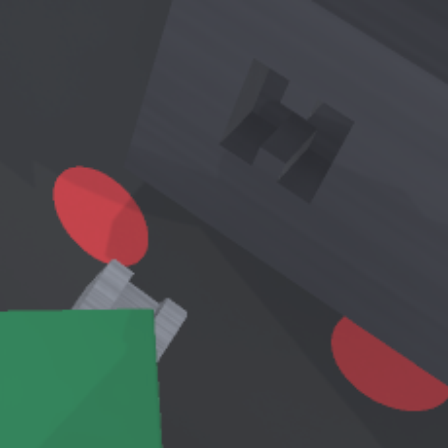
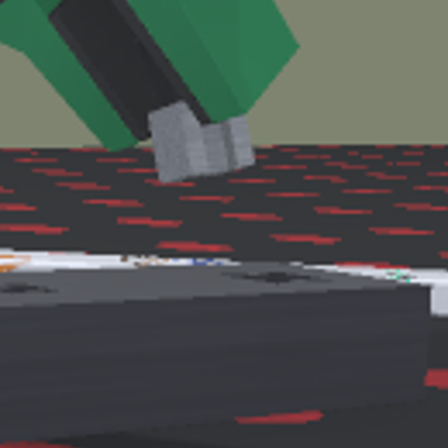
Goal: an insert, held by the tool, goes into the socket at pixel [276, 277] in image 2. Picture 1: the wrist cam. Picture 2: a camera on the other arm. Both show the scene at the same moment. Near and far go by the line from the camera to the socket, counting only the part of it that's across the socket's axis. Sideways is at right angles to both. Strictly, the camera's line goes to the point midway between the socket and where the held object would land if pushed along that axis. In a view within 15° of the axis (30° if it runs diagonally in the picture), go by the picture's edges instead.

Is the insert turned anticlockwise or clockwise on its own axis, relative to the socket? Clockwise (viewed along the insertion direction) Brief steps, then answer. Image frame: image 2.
Across its tip, its midline runs from (177, 179) to (236, 169)
Matched to the socket, that would run from (182, 177) to (231, 170)
So it's rolled about 16° clockwise
Answer: clockwise
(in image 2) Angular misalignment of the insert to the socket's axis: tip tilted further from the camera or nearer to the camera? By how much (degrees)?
nearer, 6°
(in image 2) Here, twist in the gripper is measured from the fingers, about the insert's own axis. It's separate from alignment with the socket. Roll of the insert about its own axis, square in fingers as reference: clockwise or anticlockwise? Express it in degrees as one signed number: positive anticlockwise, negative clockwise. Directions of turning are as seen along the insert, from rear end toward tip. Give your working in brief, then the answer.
Across its tip, its midline runs from (177, 179) to (236, 169)
Square in the fingers, that would run from (182, 177) to (231, 170)
So it's rolled about 16° clockwise
Answer: -16
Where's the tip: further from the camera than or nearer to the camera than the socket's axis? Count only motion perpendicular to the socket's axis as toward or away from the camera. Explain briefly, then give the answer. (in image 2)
Image 2: tip at (207, 174), socket at (276, 277)
Image 1: tip at (137, 297), socket at (282, 133)
Let g be the gap along the axis, d the offset away from image 2's camera, and s the offset to the right in image 2
s ≈ -9.0 mm
In image 2 it looks 12.2 mm out along the axis: 1.0 g + 0.1 d = 12.2
In image 1 it looks 19.9 mm out along the axis: 0.68 g + 0.63 d - 0.36 s = 19.9
Solving: g = 10.7 mm, d = 14.9 mm
Answer: further
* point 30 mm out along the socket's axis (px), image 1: (81, 348)
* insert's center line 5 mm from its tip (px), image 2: (199, 134)
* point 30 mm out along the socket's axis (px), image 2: (290, 21)
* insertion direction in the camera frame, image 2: [-0.06, 1.00, 0.08]
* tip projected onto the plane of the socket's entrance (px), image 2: (202, 262)
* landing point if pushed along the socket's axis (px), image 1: (197, 233)
